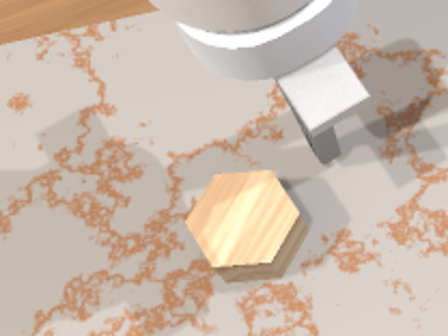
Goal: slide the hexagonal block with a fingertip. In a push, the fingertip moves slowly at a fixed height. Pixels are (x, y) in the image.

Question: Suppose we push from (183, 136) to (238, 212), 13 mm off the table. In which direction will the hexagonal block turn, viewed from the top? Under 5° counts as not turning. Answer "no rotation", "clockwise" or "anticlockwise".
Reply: no rotation
